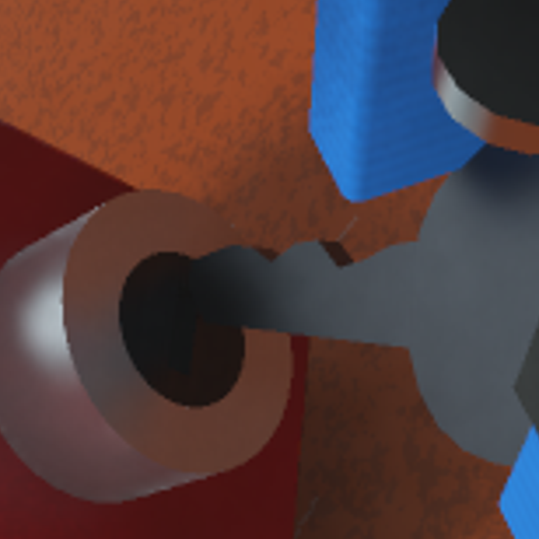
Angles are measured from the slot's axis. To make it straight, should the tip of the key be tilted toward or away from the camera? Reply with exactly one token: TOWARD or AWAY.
TOWARD

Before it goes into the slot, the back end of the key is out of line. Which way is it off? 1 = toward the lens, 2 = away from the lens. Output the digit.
1

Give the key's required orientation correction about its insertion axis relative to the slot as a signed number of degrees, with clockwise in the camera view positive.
18°

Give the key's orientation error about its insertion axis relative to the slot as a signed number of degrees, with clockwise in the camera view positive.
-18°

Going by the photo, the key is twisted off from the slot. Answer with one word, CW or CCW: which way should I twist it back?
CW

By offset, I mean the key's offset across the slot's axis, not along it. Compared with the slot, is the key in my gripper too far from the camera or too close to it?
It's too far from the camera.

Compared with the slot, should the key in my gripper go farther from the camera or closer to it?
It should go closer to the camera.

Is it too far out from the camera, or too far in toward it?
Too far out from the camera, 3.8 mm.

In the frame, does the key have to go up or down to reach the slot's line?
It has to go down in the frame.

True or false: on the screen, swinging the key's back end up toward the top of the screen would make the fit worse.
False

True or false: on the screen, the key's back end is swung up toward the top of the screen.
False

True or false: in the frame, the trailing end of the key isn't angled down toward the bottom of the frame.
False
